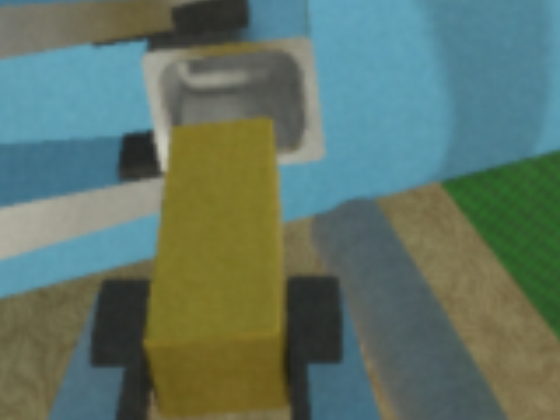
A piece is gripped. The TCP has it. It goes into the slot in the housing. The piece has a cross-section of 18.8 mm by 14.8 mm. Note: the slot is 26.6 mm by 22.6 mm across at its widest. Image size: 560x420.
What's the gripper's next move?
It's lined up and straight, so guide it straight in.
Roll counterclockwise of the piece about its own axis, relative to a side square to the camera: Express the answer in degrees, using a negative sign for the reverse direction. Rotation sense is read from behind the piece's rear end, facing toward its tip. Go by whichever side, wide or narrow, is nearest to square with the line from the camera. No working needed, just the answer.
9.1
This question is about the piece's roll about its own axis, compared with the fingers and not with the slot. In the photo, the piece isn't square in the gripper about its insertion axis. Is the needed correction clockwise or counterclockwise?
Clockwise
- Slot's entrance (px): [235, 107]
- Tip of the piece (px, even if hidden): [225, 152]
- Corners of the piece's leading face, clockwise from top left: [173, 126], [268, 117], [276, 176], [184, 185]
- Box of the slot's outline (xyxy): [162, 55, 305, 158]
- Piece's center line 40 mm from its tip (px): [219, 341]
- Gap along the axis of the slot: 10 mm
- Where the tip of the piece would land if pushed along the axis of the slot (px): [227, 118]
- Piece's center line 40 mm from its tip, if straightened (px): [218, 341]
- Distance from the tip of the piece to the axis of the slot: 3 mm
